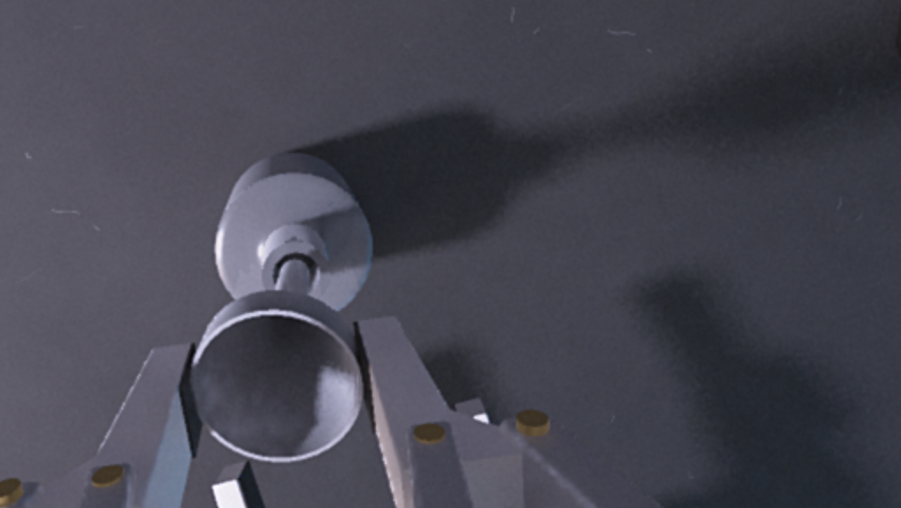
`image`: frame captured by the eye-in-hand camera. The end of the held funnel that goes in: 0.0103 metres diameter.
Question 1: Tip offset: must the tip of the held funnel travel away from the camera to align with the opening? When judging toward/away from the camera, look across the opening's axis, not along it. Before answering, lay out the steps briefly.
Tip at (294, 272), opening at (296, 275)
Gap along the axis ≈ 5.8 mm
Pushed straight in, it lands at (294, 266)
Its miss has a component of 8.4 px towards the camera
Scale that way ≈ 3.17 px/mm
Offset = 8.4 / 3.17 = 2.6 mm
Final answer: yes
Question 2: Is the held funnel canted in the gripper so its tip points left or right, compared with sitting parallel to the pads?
right
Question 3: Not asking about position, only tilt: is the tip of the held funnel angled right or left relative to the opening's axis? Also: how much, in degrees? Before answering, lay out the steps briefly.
Tip at (294, 272)
50 mm back along its center line: (280, 358)
If it were straight, that would be at (299, 342)
The difference has a component of 20.5 px left
At about 4.56 px/mm, that's 20.5 / 4.56 = 4.5 mm
Its back end leans asin(4.5 / 50) = 5° that way, so its tip points right
Final answer: right, 5°
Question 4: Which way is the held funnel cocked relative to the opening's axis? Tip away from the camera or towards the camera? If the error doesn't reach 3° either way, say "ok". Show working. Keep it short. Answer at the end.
If it were straight, the held funnel would be seen about 18° from end-on
It's seen about 22° from end-on
Its back end leans 22 - 18 = 4° away from the camera, so its tip points towards the camera
Final answer: towards
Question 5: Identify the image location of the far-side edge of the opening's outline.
(297, 297)
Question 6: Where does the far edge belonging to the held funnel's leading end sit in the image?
(296, 285)
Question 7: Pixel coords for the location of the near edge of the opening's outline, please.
(294, 252)
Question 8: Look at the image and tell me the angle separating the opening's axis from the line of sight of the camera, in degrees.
18°
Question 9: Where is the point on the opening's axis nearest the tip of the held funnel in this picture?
(296, 281)
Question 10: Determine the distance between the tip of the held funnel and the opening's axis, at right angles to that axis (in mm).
2.7 mm
